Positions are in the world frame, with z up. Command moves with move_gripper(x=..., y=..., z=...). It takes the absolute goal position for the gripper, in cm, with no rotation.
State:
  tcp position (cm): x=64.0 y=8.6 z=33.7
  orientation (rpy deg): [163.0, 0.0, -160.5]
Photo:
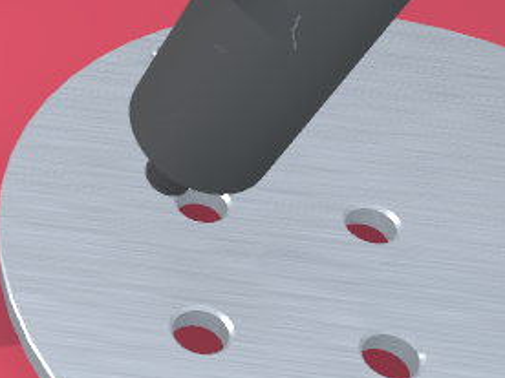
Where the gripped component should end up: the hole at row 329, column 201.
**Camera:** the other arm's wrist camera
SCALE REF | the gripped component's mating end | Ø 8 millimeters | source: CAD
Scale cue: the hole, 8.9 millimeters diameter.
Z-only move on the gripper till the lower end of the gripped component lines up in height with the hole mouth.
move_gripper(x=64.0, y=8.6, z=32.4)

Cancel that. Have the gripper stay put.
move_gripper(x=64.0, y=8.6, z=33.7)
